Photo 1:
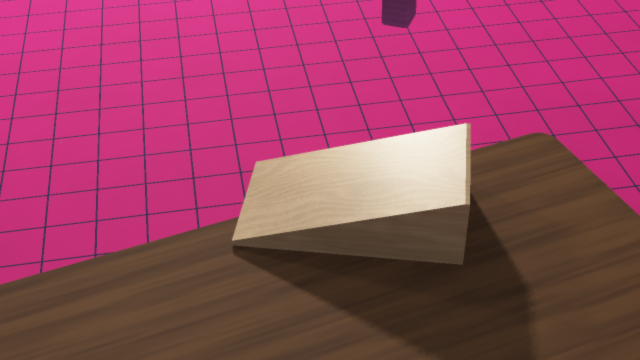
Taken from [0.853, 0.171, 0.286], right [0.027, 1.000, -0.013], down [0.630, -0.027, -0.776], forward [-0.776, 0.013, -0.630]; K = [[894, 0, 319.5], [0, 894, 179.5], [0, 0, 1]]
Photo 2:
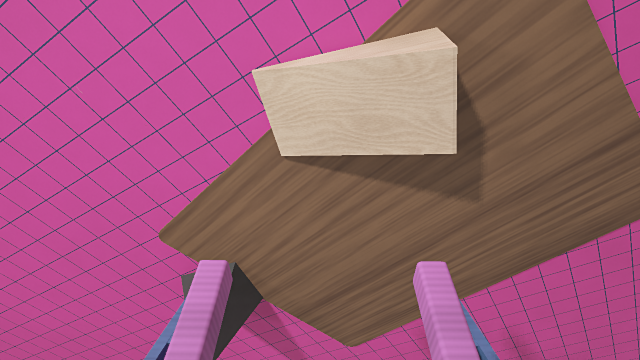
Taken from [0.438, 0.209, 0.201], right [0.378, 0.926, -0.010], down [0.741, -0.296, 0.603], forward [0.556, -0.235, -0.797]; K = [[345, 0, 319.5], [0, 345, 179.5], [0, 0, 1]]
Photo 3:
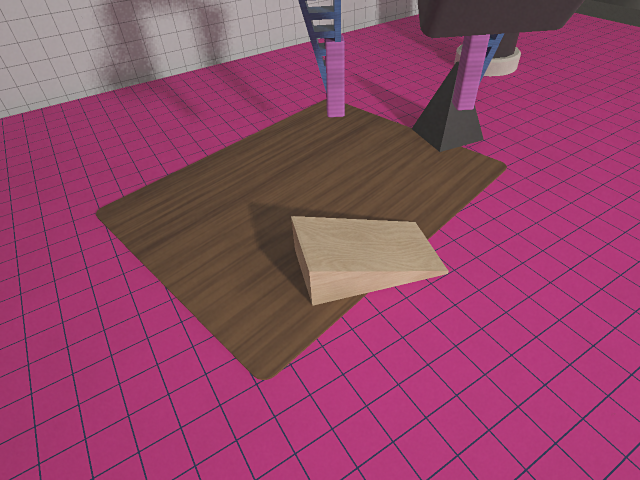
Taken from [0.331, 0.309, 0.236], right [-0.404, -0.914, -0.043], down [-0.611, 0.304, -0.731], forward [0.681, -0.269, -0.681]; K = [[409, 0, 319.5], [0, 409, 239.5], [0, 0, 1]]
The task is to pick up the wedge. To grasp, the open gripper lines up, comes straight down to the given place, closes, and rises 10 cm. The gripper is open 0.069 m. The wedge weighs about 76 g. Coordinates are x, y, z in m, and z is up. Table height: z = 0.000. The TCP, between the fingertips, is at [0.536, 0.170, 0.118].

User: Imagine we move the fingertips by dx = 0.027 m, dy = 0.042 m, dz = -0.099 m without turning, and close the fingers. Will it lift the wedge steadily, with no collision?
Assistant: No.
